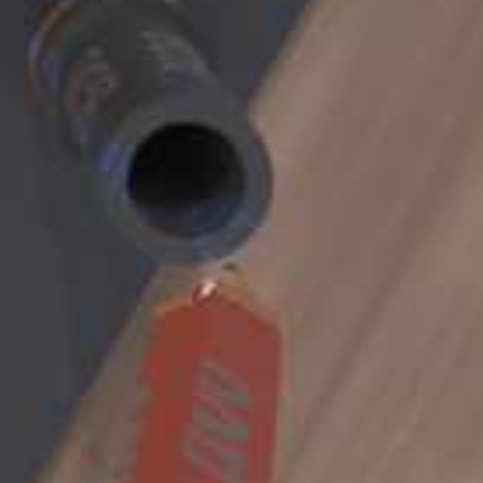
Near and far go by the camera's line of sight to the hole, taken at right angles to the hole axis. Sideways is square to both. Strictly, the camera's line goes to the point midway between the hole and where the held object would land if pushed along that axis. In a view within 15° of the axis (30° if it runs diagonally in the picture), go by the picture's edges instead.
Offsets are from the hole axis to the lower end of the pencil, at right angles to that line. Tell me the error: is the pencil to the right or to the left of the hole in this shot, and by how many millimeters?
To the left, 1 millimeter
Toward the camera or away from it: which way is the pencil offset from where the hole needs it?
Away
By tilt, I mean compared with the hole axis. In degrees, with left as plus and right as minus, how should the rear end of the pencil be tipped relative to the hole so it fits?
-10°
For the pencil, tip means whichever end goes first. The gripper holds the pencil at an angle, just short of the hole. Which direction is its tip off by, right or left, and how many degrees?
Right, 10 degrees
